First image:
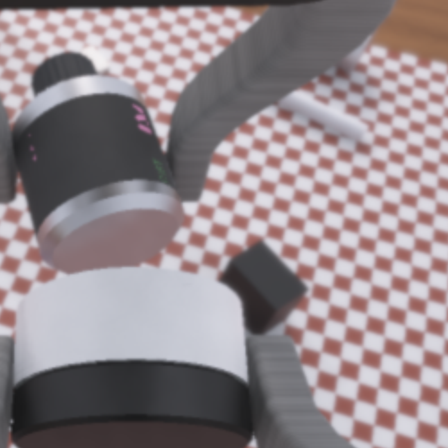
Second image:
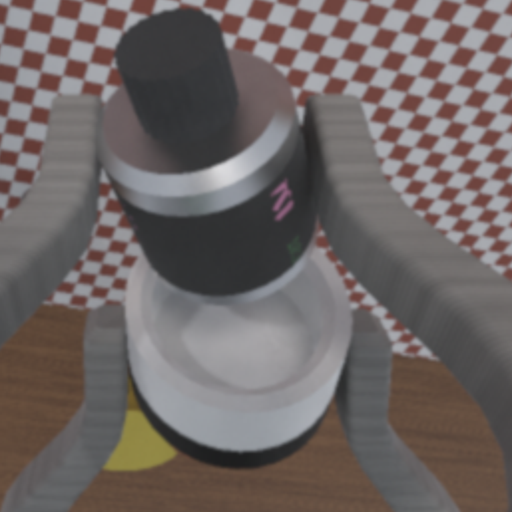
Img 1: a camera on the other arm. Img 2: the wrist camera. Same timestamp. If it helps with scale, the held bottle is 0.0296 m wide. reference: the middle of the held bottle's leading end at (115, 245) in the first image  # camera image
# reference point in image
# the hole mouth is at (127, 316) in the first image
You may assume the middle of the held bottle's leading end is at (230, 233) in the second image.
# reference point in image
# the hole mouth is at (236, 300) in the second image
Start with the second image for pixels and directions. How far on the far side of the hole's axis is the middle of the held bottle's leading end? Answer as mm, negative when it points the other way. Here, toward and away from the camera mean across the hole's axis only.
2
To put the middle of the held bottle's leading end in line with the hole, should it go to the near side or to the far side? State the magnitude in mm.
Near side, 2 mm
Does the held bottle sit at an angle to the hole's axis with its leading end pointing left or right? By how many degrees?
Right, 14 deg
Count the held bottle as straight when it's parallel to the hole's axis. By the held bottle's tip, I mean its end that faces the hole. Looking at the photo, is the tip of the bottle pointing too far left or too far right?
It's pointing too far right.
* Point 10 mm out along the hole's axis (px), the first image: (126, 267)
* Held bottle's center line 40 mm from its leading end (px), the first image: (66, 87)
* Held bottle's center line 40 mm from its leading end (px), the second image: (172, 59)
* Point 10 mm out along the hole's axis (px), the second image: (240, 268)
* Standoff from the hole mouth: 16 mm
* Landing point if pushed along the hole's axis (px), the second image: (225, 287)
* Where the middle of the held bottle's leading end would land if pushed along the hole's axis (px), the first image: (116, 322)
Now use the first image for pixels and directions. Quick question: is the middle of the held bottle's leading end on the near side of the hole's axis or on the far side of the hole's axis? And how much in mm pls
Far side, 3 mm
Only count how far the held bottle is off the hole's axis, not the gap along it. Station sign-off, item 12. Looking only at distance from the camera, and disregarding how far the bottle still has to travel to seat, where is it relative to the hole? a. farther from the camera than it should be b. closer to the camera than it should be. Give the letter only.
a
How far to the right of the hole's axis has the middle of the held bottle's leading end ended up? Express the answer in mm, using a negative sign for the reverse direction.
-2
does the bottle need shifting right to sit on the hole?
yes
